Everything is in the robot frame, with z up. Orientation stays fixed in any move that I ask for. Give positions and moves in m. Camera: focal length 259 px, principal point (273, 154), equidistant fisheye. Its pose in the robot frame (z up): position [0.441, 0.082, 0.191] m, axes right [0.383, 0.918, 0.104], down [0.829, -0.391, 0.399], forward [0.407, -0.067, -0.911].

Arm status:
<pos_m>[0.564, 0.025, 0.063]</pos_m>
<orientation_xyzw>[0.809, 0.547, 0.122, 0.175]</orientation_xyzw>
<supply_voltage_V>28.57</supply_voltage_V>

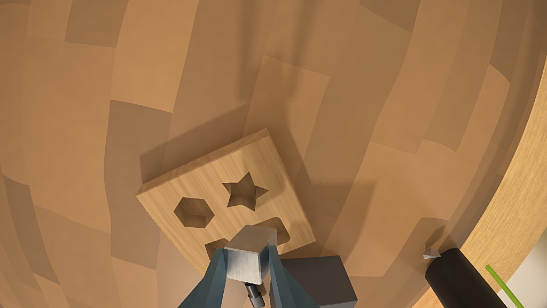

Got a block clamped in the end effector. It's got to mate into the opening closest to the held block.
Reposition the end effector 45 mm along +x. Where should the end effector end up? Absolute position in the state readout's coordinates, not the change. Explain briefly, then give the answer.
Now at [0.564, 0.025, 0.063]
Move by [0.045, 0.000, 0.000]
x: 0.564 + 0.045 = 0.609
y: 0.025 + 0.000 = 0.025
z: 0.063 + 0.000 = 0.063
Answer: [0.609, 0.025, 0.063]
